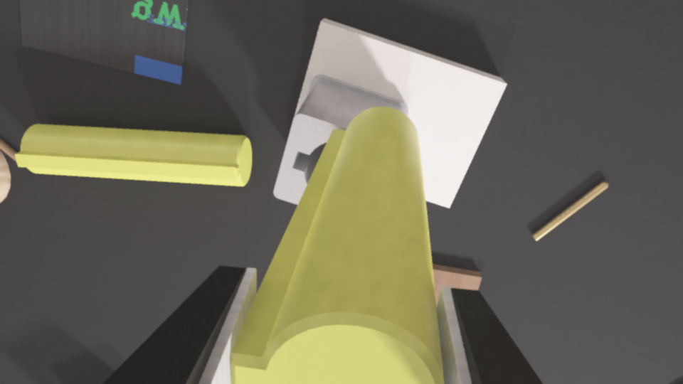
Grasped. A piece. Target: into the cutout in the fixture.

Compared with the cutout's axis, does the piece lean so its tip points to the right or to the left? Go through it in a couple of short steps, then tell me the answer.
Tip at x=381, y=142
50 mm back along its center line: x=374, y=199
If it were straight, that would be at x=379, y=202
The difference has a component of 6.2 px to the left
At about 3.73 px/mm, that's 6.2 / 3.73 = 1.7 mm
Its back end leans asin(1.7 / 50) = 2° that way, so its tip points to the right
So: Right

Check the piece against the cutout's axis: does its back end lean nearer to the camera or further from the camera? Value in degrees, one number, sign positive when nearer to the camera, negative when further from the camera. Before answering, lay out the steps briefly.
Tip at x=381, y=142
50 mm back along its center line: x=374, y=199
If it were straight, that would be at x=379, y=202
The difference has a component of 2.5 px nearer to the camera
At about 3.35 px/mm, that's 2.5 / 3.35 = 0.7 mm
Its back end leans asin(0.7 / 50) = 1° that way, so its tip points further from the camera
So: +1

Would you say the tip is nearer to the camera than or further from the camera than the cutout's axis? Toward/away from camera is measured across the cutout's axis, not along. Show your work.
Tip at x=381, y=142, cutout at x=339, y=173
Gap along the axis ≈ 5.8 mm
Pushed straight in, it lands at x=381, y=137
Its miss has a component of 42.0 px nearer to the camera
Scale that way ≈ 2.46 px/mm
Offset = 42.0 / 2.46 = 17.1 mm
So: Nearer

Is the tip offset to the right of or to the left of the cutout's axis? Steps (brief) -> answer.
Tip at x=381, y=142, cutout at x=339, y=173
Gap along the axis ≈ 5.8 mm
Pushed straight in, it lands at x=381, y=137
Its miss has a component of 36.9 px to the right
Scale that way ≈ 2.63 px/mm
Offset = 36.9 / 2.63 = 14.0 mm
So: Right

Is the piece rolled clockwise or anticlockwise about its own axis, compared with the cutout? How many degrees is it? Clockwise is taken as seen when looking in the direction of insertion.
Anticlockwise, 13°

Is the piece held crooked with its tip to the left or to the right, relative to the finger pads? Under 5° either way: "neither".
neither

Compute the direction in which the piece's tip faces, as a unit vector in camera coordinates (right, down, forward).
[0.12, -0.40, 0.91]
